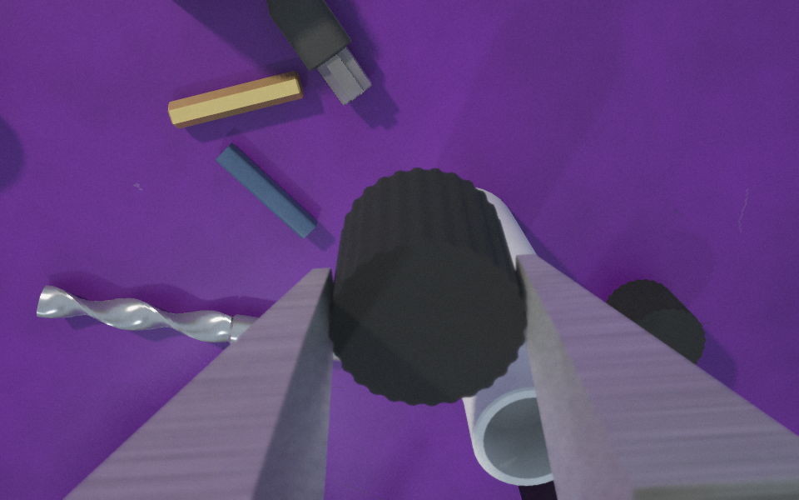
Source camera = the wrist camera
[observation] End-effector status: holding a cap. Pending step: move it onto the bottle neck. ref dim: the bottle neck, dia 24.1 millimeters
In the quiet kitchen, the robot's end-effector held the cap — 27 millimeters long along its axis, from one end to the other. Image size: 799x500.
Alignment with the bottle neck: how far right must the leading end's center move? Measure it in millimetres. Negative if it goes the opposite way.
9.8

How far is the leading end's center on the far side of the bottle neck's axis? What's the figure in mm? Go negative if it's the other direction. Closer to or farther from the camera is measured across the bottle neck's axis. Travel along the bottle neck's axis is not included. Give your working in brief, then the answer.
Leading end at (421, 243), bottle neck at (531, 439)
Gap along the axis ≈ 2.3 mm
Pushed straight on, it lands at (421, 238)
Its miss has a component of 221.5 px closer to the camera
Scale that way ≈ 4.57 px/mm
Offset = 221.5 / 4.57 = 48.5 mm
=> -48.5

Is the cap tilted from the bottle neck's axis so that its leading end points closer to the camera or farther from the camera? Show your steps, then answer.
If it were straight, the cap would be seen about 20° from end-on
It's seen about 28° from end-on
Its rear end leans 28 - 20 = 8° farther from the camera, so its leading end points closer to the camera
=> Closer

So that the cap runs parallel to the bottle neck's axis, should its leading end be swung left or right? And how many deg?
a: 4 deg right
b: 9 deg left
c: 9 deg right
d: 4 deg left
d
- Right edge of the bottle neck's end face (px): (585, 424)
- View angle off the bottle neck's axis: 37 deg
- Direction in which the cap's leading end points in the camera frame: [0.00, -0.48, 0.88]
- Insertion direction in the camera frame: [-0.03, -0.34, 0.94]
